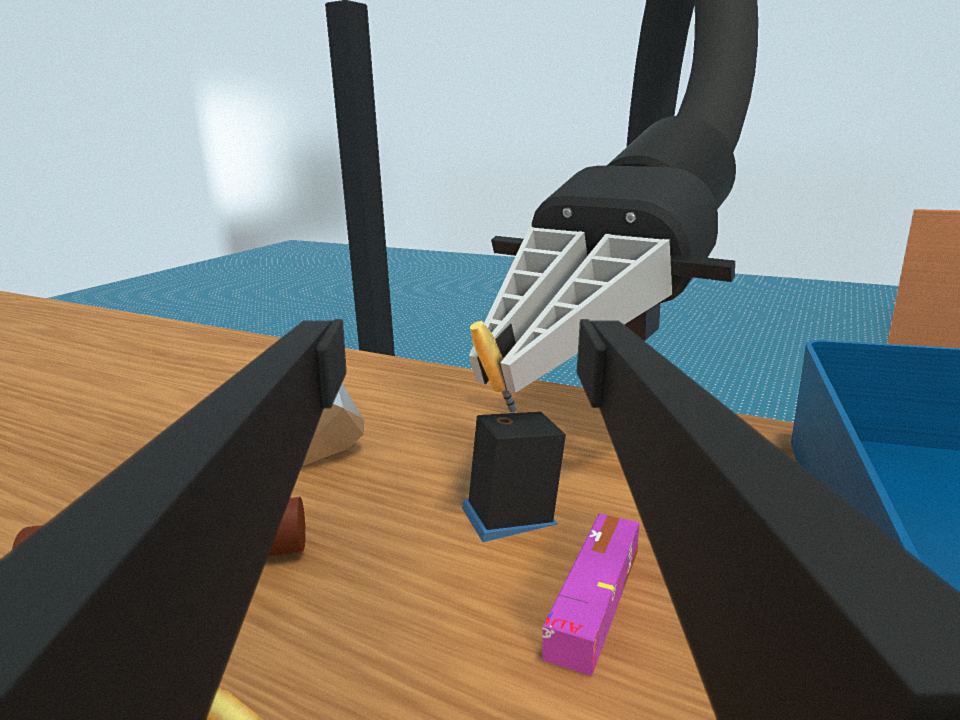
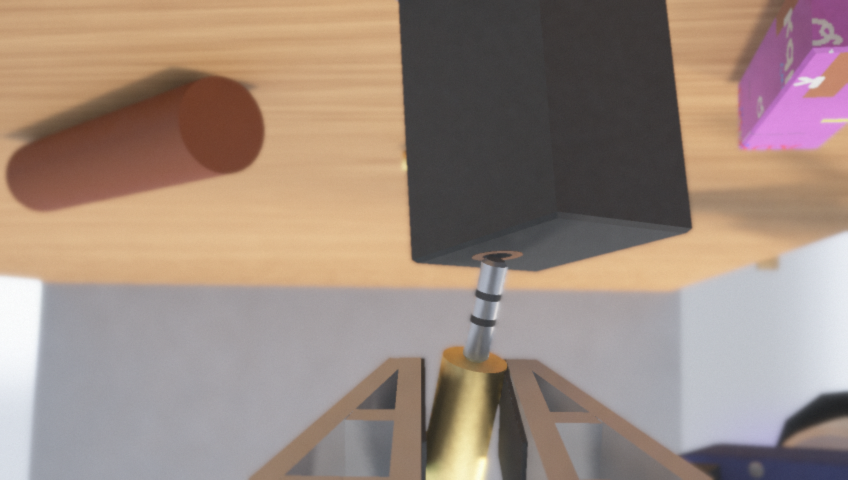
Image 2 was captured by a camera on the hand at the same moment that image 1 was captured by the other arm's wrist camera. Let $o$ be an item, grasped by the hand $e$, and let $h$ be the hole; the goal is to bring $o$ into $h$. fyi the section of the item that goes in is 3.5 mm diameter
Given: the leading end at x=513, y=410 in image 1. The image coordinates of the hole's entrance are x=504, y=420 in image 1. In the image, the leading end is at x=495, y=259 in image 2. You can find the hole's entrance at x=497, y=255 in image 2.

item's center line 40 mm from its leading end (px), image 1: x=480, y=334
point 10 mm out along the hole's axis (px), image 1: x=507, y=398
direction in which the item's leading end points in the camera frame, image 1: [0.35, 0.80, 0.49]
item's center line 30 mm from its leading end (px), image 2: x=452, y=465
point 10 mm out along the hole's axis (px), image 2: x=502, y=327
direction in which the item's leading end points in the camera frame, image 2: [0.18, -0.95, -0.25]
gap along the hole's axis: 2 mm
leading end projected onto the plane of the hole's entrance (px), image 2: x=494, y=244
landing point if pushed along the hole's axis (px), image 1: x=513, y=415
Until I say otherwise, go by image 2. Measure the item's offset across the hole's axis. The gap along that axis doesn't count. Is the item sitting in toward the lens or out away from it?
in
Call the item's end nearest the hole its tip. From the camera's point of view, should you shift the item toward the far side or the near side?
The far side
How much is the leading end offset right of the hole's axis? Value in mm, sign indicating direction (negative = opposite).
0
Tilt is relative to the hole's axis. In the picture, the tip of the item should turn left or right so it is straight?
left
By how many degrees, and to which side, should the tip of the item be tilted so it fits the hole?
15° to the left
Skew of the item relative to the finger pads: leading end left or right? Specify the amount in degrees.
right, 9 degrees
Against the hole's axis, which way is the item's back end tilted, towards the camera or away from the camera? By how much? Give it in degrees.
away, 25 degrees
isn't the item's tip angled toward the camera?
yes
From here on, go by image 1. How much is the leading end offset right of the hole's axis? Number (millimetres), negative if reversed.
3
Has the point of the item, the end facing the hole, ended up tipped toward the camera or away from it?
Away from it
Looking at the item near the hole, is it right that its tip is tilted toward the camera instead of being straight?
No
